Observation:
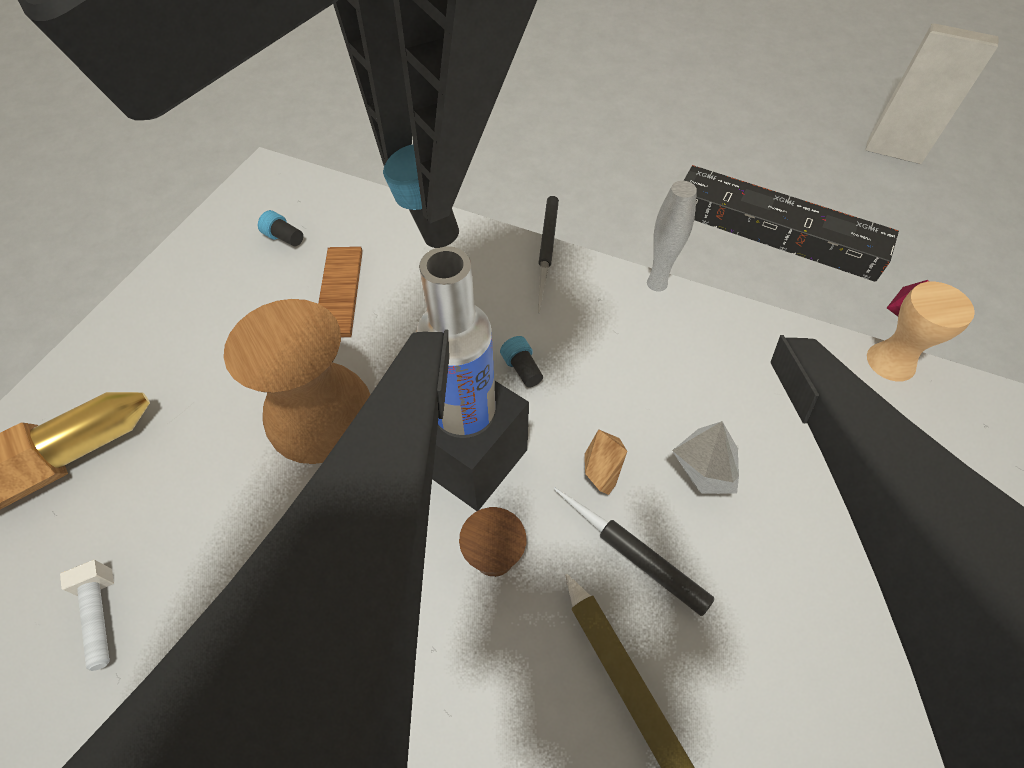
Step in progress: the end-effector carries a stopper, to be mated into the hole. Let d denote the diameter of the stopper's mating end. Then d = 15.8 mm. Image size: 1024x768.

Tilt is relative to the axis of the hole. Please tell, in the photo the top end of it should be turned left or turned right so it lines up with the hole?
right
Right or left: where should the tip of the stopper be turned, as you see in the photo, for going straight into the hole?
left
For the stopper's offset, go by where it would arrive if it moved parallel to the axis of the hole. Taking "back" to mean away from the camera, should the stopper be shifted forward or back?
back
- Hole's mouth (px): x=445, y=264
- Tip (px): x=441, y=234
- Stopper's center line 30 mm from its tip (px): x=416, y=175
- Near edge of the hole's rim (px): x=446, y=278
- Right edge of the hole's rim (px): x=463, y=262
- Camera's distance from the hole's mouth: 28.5 cm
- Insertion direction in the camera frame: [0.00, 0.54, 0.84]
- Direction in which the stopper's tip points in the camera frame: [0.21, 0.53, 0.82]
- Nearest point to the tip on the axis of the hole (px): x=439, y=225
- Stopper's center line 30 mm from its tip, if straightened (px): x=433, y=173
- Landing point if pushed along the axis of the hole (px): x=446, y=272
